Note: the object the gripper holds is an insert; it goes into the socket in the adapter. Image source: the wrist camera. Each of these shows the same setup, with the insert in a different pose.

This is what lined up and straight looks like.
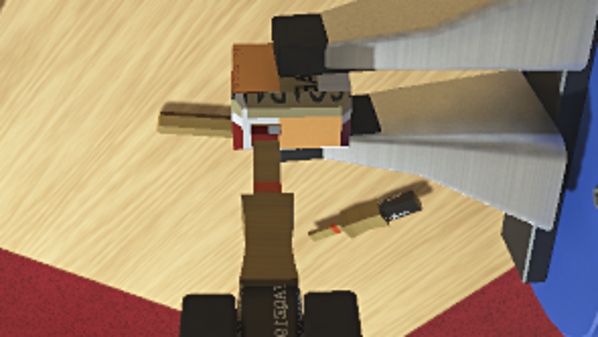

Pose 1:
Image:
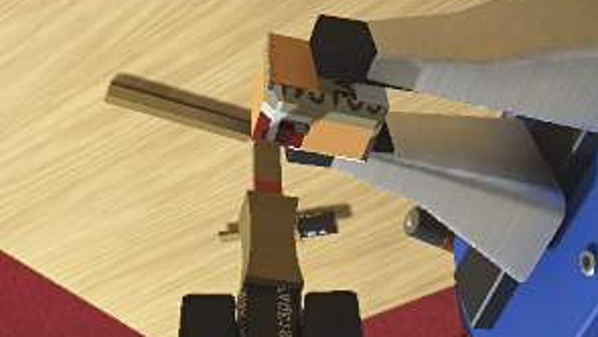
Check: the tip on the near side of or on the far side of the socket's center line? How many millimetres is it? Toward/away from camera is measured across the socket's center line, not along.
3.8 mm to the far side

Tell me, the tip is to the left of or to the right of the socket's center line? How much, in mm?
5.4 mm left

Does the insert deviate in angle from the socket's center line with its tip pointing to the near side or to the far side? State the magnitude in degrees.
0°

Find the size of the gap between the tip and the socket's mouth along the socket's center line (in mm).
0.2

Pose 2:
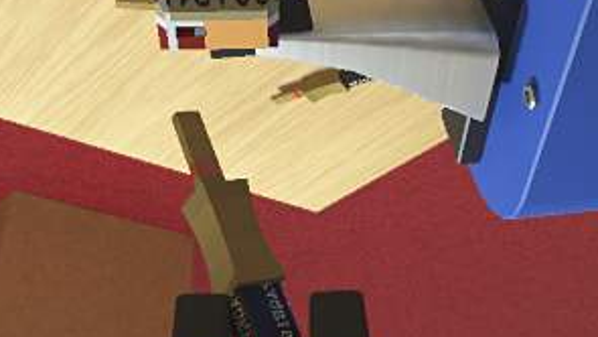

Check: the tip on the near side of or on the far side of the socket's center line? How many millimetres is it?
5.3 mm to the far side

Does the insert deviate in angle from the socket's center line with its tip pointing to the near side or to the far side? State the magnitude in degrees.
5° to the near side

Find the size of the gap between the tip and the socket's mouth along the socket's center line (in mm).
15.2

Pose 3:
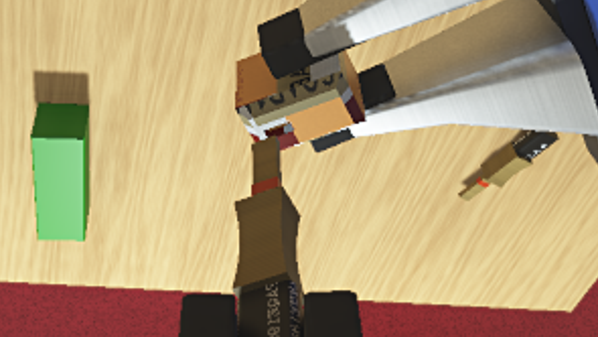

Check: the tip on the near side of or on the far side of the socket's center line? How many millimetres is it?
6.5 mm to the near side

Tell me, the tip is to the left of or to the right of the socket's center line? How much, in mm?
2.7 mm left

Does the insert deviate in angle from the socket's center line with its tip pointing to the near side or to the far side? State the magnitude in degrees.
1° to the near side

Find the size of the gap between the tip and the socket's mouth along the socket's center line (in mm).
10.5

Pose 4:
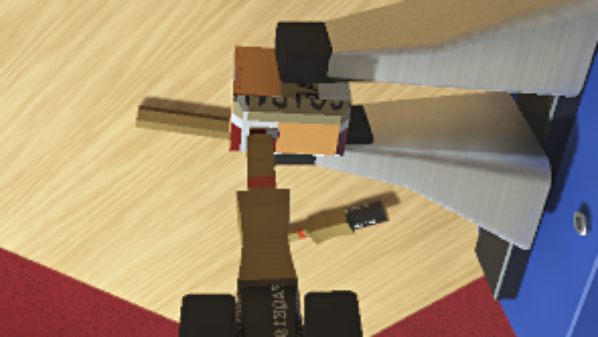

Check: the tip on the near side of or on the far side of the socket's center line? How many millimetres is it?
3.6 mm to the near side

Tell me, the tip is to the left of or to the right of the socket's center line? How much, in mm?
1.0 mm left

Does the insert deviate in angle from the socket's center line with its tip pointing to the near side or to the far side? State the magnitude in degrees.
3° to the near side

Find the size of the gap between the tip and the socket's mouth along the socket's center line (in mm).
5.4

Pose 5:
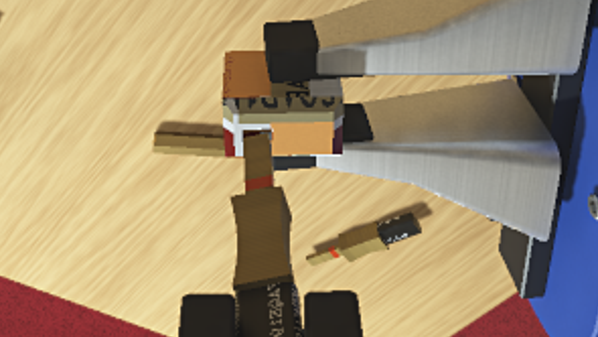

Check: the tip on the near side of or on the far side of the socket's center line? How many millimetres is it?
1.8 mm to the near side

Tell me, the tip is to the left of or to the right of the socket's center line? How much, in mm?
0.1 mm left

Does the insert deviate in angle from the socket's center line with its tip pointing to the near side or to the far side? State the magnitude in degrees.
5° to the near side

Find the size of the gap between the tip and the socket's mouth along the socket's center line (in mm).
3.2

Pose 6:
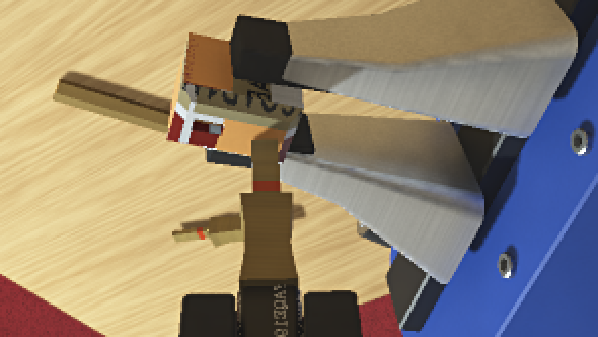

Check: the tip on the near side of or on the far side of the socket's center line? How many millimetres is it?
3.4 mm to the far side

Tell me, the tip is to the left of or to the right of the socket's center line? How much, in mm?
10.8 mm right

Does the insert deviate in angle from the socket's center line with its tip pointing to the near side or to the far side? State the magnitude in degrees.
0°

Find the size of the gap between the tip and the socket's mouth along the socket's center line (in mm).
0.2

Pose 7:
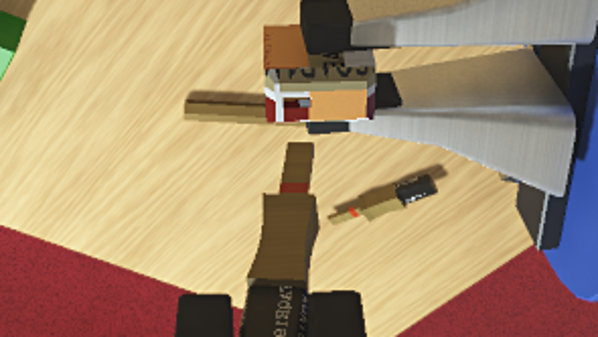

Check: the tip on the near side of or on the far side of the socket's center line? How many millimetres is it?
3.4 mm to the near side

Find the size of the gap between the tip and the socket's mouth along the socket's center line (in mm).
16.5
